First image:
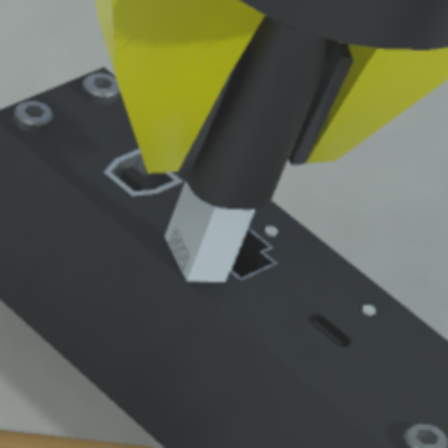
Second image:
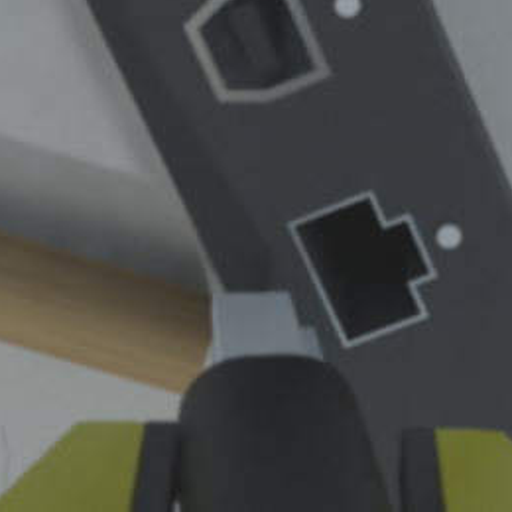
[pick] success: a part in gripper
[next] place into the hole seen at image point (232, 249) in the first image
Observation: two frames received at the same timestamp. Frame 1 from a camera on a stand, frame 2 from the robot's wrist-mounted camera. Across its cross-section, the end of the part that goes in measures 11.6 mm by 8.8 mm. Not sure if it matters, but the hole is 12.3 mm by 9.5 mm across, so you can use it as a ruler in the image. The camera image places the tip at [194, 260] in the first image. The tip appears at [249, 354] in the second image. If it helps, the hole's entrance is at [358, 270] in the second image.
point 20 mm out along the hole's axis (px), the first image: [258, 152]

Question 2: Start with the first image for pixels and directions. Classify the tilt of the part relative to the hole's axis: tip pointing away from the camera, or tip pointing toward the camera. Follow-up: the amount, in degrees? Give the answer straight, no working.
6.6° toward
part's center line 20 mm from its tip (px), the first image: [234, 157]
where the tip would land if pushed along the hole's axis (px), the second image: [252, 332]
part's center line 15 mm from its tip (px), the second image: [266, 442]

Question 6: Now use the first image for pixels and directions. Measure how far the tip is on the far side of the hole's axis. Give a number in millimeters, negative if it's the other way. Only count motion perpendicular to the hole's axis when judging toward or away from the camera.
-10.0

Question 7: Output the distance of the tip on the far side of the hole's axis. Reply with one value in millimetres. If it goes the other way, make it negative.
-10.0
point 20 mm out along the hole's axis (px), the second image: [363, 387]

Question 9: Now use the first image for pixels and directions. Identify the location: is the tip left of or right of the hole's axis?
left
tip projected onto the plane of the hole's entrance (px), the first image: [189, 279]

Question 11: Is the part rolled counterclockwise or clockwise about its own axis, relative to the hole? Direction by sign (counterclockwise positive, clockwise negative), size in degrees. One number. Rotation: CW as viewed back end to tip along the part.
-24.6

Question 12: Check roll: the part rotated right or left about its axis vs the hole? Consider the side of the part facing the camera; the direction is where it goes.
left

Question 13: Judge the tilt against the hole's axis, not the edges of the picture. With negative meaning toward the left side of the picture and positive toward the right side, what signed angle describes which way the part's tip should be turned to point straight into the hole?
+5.7°

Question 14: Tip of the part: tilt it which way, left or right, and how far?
5.7° to the right

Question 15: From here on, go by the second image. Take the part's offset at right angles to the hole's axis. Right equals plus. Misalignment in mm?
-9.3 mm

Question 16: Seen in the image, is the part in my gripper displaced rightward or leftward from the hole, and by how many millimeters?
Leftward, 9.3 mm
